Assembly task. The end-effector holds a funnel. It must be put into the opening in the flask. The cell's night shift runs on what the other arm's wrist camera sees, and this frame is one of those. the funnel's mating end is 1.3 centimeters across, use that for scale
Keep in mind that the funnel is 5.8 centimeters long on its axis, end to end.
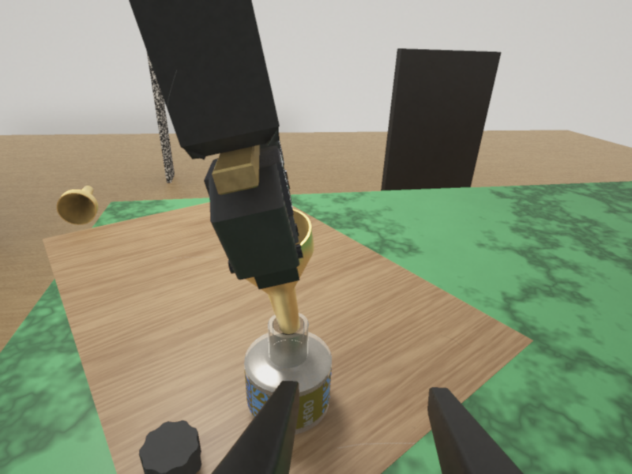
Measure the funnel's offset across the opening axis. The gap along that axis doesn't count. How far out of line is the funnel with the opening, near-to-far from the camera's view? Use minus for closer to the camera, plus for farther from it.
-2.9 mm
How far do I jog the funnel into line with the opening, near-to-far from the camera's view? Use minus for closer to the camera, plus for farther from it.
+2.9 mm
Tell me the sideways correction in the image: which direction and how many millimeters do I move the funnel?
Left, 0.8 mm
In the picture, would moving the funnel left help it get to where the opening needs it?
Yes
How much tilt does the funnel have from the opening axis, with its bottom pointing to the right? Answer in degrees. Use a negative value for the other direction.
9
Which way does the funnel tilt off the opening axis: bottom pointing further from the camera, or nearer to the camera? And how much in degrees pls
10 deg further
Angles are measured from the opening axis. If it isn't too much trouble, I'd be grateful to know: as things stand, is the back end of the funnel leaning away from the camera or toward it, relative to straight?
Toward
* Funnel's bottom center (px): [290, 325]
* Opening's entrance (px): [288, 323]
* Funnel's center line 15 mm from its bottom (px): [284, 304]
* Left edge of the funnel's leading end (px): [279, 326]
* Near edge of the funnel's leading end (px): [290, 333]
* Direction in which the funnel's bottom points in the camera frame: [0.12, 0.79, 0.60]
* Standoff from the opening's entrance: 1.3 mm
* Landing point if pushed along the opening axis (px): [290, 327]
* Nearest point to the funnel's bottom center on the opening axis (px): [288, 321]
